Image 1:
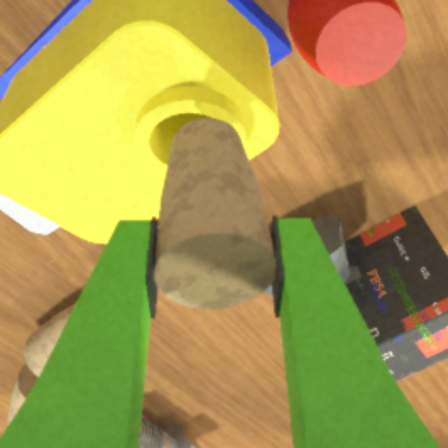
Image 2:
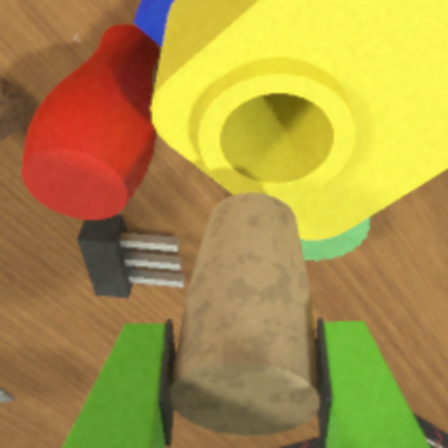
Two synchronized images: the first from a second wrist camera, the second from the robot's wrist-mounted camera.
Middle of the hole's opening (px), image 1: (190, 143)
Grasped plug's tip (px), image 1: (206, 145)
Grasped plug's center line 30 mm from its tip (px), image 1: (214, 246)
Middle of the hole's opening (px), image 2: (276, 140)
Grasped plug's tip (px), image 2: (253, 222)
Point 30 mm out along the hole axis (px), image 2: (284, 254)
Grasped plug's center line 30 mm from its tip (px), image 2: (245, 364)
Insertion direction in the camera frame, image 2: [-0.01, -0.62, 0.78]
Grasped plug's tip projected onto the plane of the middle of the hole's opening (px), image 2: (252, 182)
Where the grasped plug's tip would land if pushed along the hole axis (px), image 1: (207, 113)
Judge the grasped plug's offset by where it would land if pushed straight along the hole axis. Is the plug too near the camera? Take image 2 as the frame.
No
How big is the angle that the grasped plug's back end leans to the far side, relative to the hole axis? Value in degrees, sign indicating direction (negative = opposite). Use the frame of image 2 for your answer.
4
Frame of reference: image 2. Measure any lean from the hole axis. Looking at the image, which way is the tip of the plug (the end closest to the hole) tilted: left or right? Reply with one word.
right
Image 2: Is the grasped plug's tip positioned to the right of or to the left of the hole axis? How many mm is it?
Left, 5 mm
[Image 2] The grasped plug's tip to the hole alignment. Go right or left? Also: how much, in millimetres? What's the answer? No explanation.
Right, 5 mm
